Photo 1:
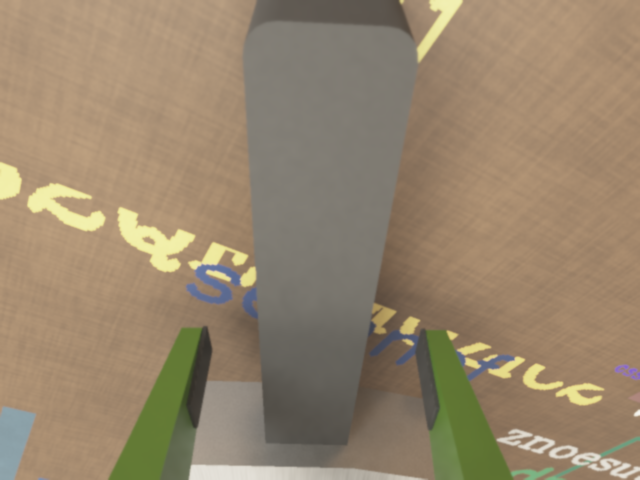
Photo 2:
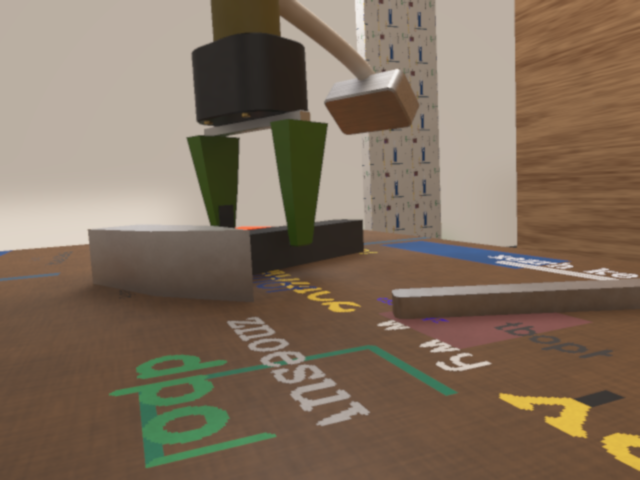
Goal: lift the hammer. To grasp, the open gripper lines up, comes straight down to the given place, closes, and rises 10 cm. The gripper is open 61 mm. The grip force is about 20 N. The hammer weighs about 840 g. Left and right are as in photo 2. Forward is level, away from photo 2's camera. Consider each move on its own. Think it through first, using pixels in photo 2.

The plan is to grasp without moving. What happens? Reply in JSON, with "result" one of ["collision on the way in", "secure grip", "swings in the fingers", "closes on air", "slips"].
Open fingertips: (229, 242) and (296, 245)
Their height above the table: 16 mm
Way in: clear.
The fingers overlap it by 8 mm from their tips.
Width at the pads: 28 mm
Once gripped, the pads press on it head-on.
Weight: about 840 g
Center of mass: (171, 256), 61 mm horizontally from the middle of where it's gripped
That's more twist than the pads can resist.
Answer: {"result": "swings in the fingers"}

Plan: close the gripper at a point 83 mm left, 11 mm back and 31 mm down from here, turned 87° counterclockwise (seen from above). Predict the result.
Open fingertips: (75, 313) and (171, 293)
Their height above the table: -15 mm
Way in: a finger hits the table at (165, 270).
Answer: A finger hits the table on the way in.
